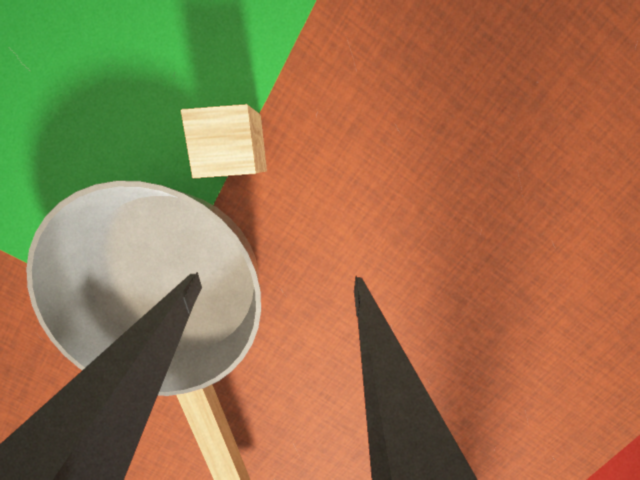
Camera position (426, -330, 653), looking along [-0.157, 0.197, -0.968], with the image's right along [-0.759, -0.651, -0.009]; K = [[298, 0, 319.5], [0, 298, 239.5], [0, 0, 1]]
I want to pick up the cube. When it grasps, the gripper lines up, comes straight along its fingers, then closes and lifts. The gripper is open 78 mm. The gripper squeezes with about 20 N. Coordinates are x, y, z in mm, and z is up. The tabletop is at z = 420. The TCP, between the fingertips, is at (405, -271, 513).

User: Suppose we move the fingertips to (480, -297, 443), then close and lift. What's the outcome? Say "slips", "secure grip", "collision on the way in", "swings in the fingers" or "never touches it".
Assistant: secure grip

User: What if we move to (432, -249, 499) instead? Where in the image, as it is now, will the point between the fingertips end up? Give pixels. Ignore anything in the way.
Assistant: (217, 270)

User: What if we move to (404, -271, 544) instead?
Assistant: (267, 312)

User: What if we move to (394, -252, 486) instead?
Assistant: (278, 296)

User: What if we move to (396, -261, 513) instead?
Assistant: (278, 306)
